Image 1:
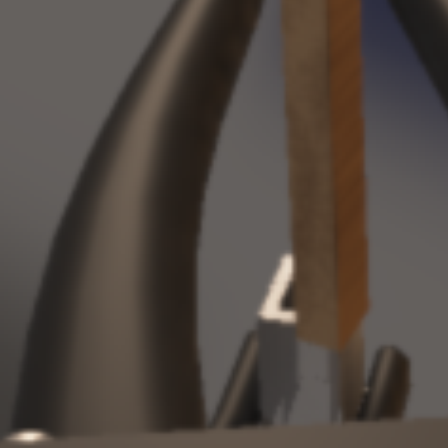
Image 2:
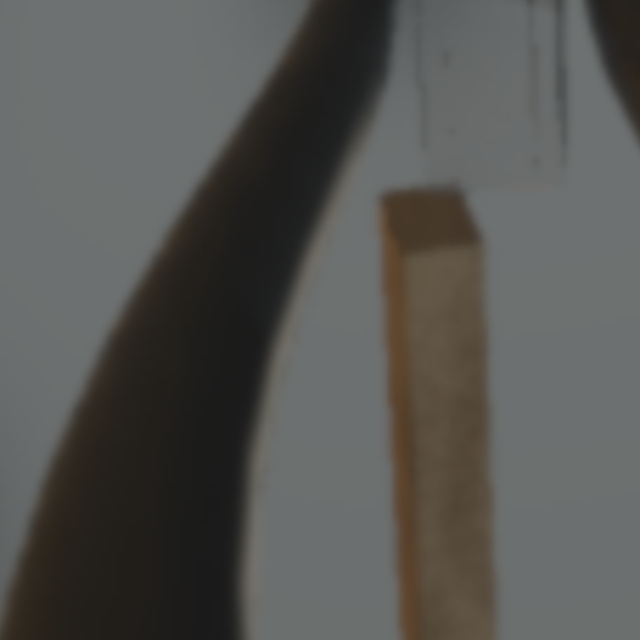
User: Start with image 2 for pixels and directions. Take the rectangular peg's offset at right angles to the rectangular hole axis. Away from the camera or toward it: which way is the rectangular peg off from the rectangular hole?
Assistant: toward

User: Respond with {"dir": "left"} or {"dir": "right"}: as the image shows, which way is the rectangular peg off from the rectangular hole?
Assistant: {"dir": "left"}
